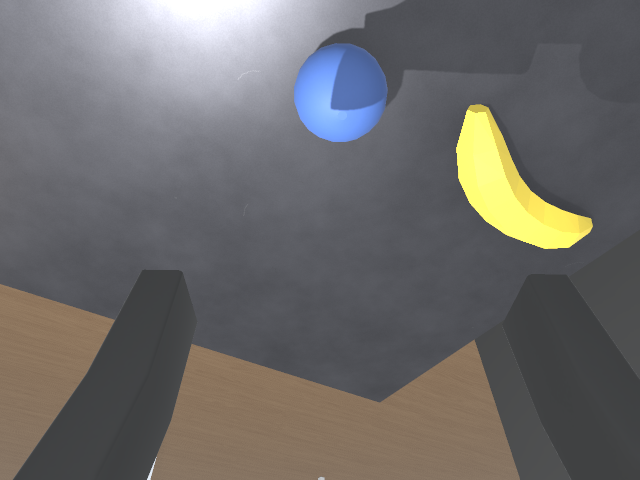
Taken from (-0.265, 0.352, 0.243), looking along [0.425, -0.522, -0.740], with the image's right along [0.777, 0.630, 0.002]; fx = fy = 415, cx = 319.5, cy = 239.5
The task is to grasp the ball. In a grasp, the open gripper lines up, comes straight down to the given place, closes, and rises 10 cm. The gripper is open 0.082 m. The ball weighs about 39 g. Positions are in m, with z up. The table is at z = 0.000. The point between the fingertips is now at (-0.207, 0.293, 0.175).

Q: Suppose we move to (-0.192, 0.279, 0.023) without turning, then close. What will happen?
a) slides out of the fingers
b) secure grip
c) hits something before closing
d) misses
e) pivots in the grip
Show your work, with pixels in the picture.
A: Open fingertips: (265, 109) and (412, 112)
Their height above the table: 0.023 m
Way in: clear.
The fingers overlap it by 0.027 m from their tips.
Width at the pads: 0.049 m
Once gripped, the pads press on it head-on.
Weight: about 39 g
Center of mass: (340, 94), 0.010 m horizontally from the middle of where it's gripped
The pads can hold that.
Answer: b

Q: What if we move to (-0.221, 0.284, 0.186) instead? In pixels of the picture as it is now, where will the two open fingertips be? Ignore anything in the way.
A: (103, 329) and (456, 333)
